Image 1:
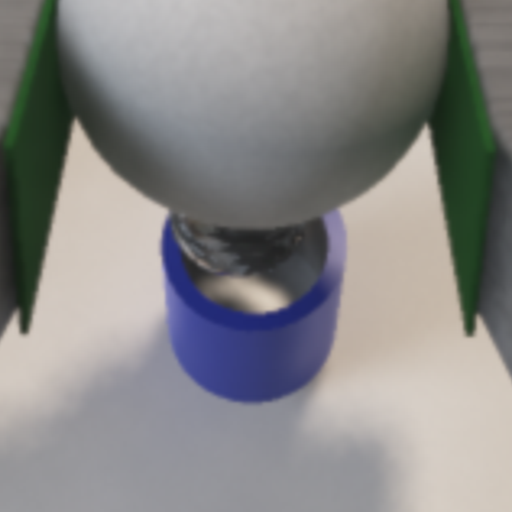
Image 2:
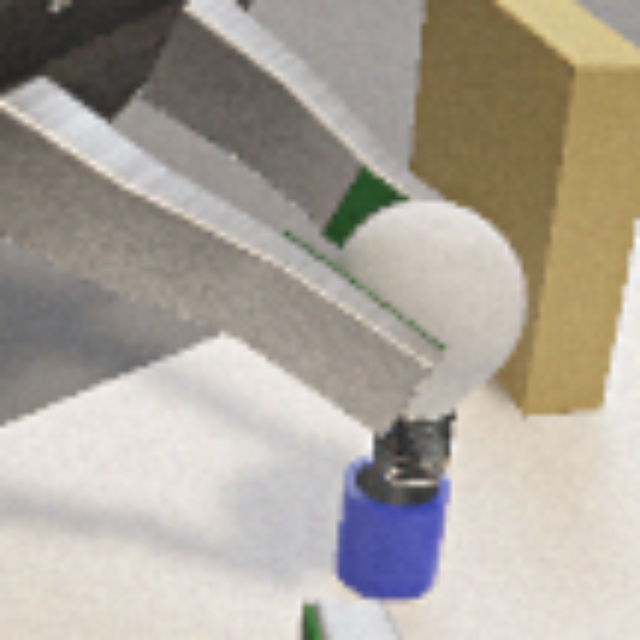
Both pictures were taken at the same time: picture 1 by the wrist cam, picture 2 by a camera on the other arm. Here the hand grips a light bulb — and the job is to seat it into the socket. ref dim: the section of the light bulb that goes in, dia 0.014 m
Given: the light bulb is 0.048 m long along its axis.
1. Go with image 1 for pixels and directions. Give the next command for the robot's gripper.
Swing the light bulb's tail end 2.0 degrees left, pivoting on its leading end. Shift the light bulb 2 mm right and 1 mm toward the camera. Then guide it straight in.
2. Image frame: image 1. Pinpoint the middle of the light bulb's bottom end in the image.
(239,215)
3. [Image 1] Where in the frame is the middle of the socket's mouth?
(254,242)
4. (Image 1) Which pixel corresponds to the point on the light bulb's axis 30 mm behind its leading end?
(252,45)
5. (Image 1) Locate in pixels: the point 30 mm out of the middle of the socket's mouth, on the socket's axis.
(258,79)
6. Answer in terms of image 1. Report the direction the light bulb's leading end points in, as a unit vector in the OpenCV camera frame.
[-0.08, 0.62, 0.78]
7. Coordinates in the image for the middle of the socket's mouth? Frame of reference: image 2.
(397,481)
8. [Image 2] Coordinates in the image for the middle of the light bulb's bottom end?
(409,463)
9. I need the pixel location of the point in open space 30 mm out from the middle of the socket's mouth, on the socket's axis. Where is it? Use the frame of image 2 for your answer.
(415,328)
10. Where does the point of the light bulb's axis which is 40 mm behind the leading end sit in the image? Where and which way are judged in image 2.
(431,256)
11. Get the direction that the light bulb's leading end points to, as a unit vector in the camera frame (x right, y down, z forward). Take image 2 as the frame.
[0.01, 0.75, 0.66]
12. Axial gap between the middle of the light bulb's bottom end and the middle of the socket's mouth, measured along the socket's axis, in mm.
3 mm
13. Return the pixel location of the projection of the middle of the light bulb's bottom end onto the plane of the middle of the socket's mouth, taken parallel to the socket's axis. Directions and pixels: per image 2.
(407,479)
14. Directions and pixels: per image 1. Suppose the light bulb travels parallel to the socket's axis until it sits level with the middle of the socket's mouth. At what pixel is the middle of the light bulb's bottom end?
(239,230)
